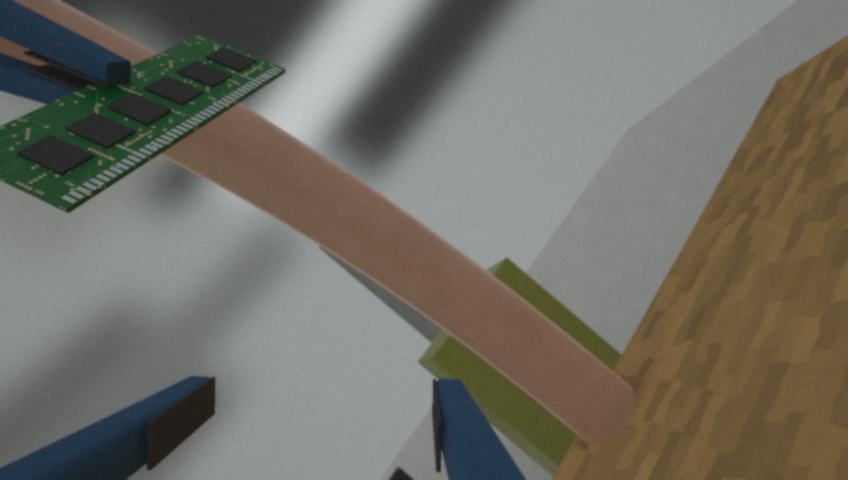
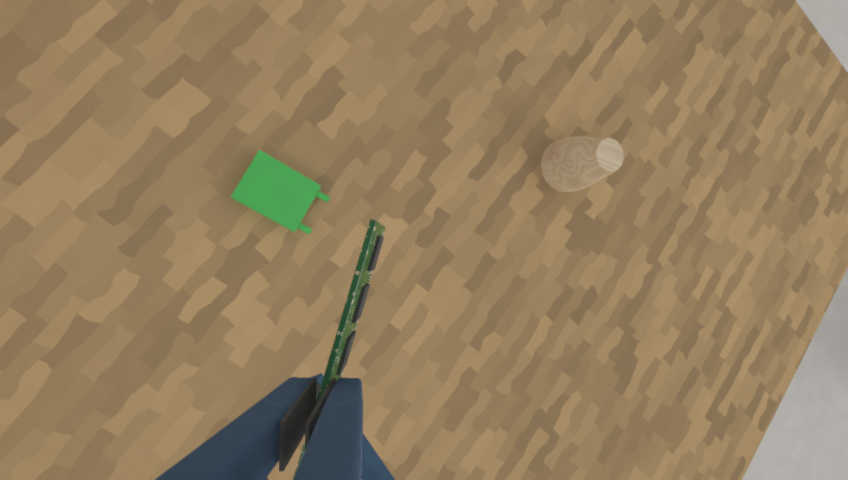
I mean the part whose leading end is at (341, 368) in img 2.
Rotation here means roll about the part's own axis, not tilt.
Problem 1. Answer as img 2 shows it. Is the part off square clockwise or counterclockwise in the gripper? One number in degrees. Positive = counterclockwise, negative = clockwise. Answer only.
-16
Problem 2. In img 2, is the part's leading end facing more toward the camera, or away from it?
away
